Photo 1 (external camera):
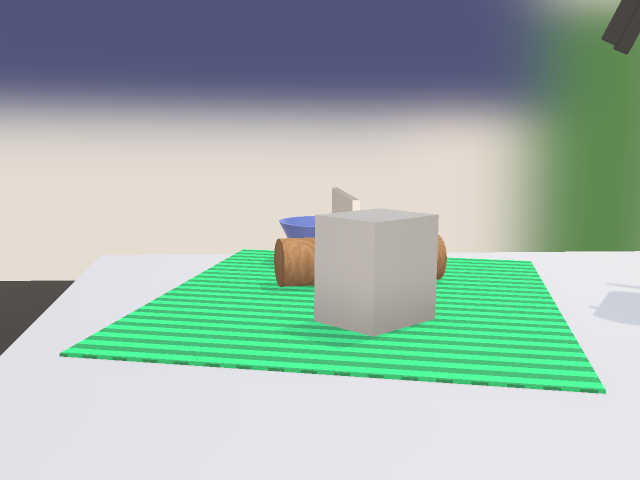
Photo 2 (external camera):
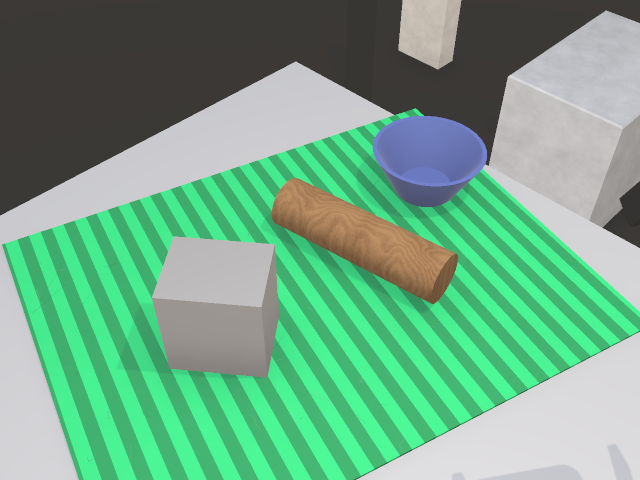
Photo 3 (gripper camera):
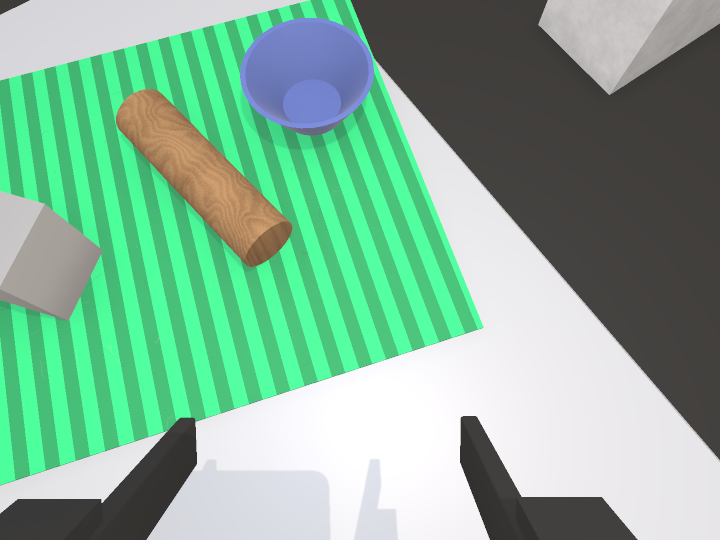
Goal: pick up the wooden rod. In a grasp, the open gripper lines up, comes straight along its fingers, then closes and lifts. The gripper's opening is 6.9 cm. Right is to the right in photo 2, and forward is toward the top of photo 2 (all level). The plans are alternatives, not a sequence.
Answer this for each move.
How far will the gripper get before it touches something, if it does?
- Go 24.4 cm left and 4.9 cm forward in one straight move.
All the way
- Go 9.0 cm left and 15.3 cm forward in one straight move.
All the way
